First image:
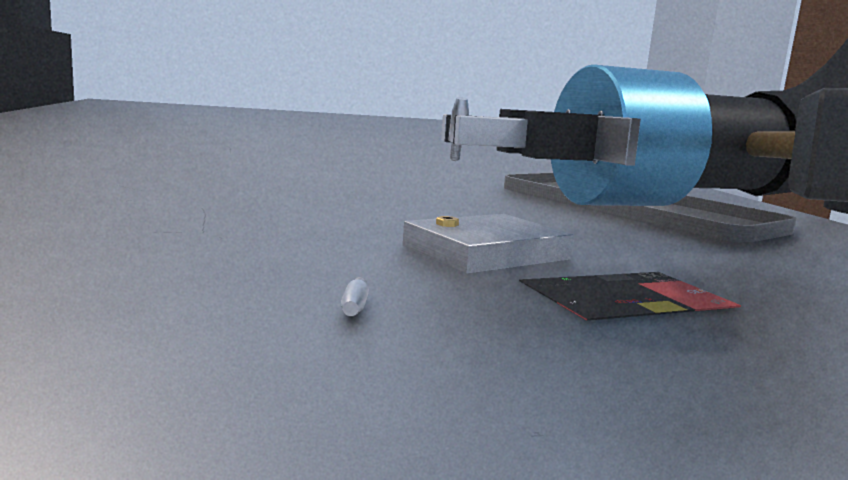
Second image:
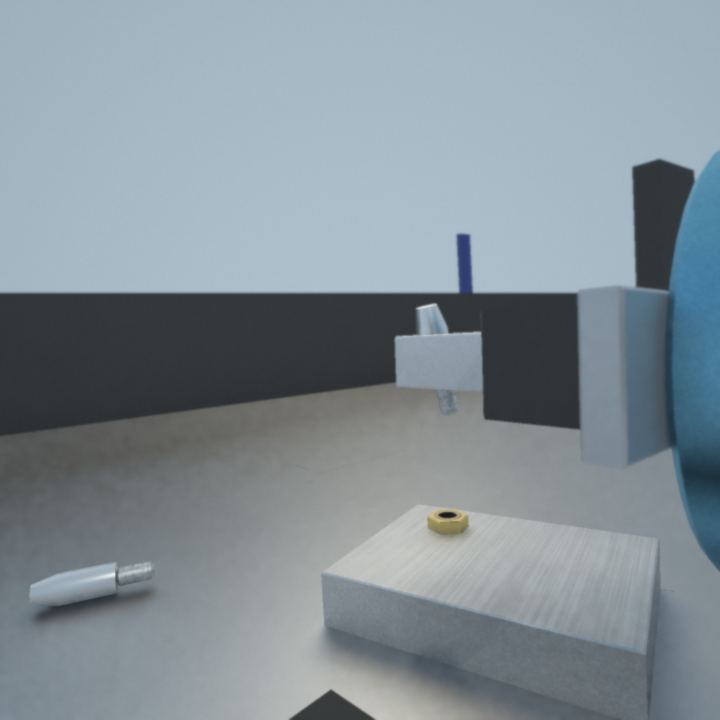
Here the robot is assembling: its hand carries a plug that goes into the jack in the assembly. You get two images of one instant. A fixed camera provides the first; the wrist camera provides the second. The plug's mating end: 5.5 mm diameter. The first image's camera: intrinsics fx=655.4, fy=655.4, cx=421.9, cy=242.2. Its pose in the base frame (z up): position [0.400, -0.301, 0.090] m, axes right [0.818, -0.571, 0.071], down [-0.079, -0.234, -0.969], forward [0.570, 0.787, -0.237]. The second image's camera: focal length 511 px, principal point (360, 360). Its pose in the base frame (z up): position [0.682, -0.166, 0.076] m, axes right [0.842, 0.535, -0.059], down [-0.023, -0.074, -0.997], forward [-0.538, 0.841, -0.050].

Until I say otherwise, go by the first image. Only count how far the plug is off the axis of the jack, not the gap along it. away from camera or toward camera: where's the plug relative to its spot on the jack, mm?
away from camera, 2.1 mm
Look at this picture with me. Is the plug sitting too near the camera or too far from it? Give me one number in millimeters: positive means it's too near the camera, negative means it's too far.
-2.1 mm
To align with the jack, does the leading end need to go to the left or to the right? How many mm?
1.1 mm left
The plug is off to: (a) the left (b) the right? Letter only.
b
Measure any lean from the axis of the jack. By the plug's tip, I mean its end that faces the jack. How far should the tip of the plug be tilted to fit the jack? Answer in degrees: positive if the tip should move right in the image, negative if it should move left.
+2°
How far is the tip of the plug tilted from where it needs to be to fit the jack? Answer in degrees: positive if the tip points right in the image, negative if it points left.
-2°
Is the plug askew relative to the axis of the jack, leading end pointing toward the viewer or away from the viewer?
away
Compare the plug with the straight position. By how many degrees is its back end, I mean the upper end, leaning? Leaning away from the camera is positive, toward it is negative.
-12°
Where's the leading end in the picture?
(454, 160)
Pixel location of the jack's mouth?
(447, 218)
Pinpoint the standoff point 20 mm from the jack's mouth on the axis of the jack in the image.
(450, 182)
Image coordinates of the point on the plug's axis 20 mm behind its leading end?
(458, 124)
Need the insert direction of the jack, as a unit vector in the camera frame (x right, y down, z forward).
[-0.07, 0.97, 0.24]
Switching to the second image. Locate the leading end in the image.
(450, 413)
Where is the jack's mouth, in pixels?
(447, 515)
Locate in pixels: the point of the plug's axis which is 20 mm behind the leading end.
(436, 350)
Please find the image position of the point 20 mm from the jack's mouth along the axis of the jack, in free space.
(444, 451)
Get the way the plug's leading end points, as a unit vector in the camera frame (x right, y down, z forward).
[0.24, 0.96, 0.15]
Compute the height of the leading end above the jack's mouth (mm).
31.8
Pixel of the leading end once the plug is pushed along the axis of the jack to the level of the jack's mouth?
(455, 515)
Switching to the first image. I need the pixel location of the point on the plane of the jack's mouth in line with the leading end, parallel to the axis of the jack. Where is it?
(449, 217)
